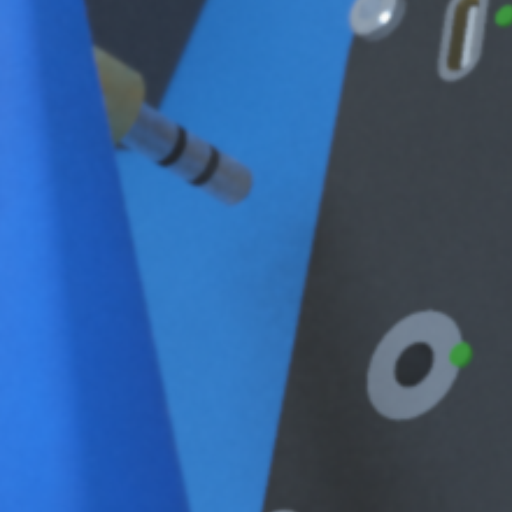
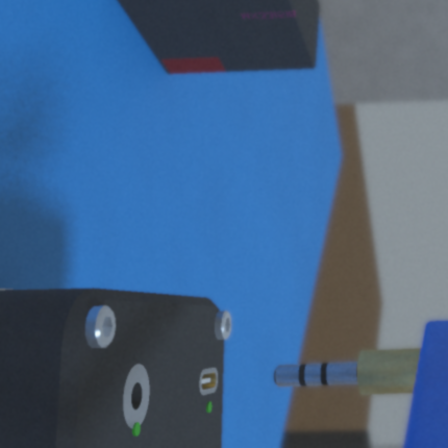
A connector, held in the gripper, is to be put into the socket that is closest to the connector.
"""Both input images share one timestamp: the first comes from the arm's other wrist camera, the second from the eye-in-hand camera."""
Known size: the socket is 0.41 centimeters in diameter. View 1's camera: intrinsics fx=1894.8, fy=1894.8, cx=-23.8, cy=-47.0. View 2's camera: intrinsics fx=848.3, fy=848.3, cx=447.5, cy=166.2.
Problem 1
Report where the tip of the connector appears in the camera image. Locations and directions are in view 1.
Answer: (241, 188)
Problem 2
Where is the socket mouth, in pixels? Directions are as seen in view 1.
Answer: (414, 364)
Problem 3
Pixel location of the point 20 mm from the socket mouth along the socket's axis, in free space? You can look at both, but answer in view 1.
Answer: (248, 249)
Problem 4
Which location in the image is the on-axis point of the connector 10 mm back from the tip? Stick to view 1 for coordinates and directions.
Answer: (150, 133)
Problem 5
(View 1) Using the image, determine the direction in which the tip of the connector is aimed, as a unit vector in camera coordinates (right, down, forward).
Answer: [0.76, 0.48, 0.43]
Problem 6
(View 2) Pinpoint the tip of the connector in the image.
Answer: (275, 376)
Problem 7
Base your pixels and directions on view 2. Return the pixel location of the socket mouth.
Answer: (136, 396)
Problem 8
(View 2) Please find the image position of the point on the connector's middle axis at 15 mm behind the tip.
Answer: (368, 372)
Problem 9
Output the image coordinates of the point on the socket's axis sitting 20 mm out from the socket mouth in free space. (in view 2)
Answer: (265, 393)
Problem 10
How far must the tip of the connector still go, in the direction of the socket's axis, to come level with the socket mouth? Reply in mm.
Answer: 20.1 mm
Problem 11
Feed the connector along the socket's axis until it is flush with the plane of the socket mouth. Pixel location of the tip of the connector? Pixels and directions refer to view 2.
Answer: (152, 378)
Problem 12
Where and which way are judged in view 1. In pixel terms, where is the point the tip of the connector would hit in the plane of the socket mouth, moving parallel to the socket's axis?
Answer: (402, 304)
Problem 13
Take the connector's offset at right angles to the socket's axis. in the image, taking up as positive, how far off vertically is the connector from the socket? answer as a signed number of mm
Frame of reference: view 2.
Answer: +2.7 mm
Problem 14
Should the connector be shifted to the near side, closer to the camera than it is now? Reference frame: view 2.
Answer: Yes
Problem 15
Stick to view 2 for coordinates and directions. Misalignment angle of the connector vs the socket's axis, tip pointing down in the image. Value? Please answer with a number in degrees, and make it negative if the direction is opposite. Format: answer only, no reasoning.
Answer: 1
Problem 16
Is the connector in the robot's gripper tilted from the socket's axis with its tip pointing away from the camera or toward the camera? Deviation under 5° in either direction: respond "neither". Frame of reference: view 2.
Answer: neither
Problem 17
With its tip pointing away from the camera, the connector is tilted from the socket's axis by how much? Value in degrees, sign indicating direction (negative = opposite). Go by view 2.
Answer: 4
